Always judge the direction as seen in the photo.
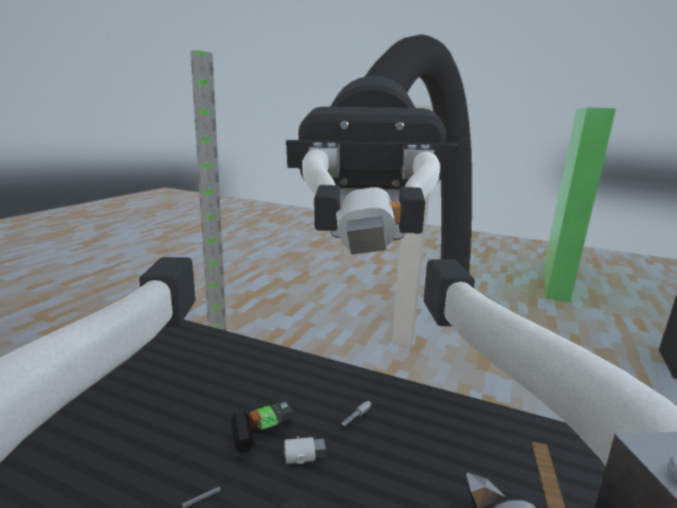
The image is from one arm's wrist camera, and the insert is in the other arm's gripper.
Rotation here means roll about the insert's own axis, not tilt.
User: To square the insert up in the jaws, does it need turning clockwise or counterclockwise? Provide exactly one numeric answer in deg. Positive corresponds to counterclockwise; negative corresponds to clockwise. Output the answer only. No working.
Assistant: -10
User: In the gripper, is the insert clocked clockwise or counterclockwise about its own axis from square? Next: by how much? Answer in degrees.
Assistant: counterclockwise, 10°
